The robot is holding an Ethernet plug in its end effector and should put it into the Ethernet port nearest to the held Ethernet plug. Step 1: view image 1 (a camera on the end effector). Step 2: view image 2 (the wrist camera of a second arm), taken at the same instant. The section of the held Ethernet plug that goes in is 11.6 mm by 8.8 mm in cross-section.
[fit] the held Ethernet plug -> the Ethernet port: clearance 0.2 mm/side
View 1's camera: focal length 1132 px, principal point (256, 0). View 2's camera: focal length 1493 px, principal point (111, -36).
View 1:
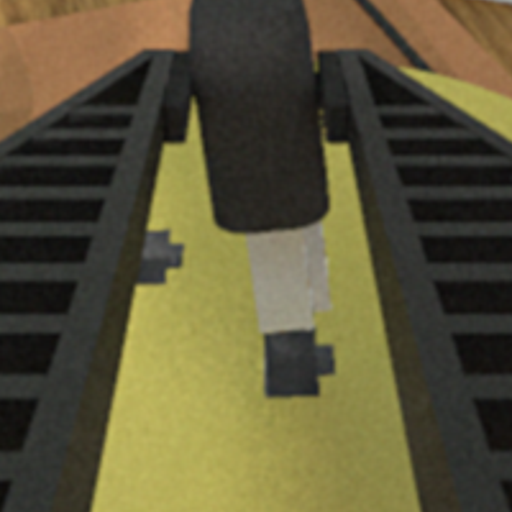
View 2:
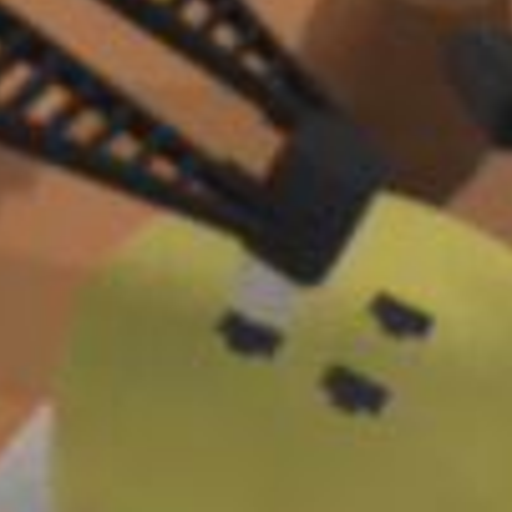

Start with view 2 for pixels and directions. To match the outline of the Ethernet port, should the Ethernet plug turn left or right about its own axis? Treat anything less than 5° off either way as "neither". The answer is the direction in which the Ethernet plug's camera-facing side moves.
neither
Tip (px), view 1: (287, 304)
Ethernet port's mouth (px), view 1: (290, 361)
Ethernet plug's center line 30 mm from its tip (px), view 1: (256, 85)
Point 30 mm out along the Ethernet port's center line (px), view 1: (280, 175)
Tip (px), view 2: (257, 298)
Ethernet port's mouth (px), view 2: (250, 332)
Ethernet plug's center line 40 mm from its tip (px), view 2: (337, 153)
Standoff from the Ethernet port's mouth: 9.6 mm
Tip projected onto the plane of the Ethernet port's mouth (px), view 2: (250, 332)
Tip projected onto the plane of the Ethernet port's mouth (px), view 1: (290, 360)
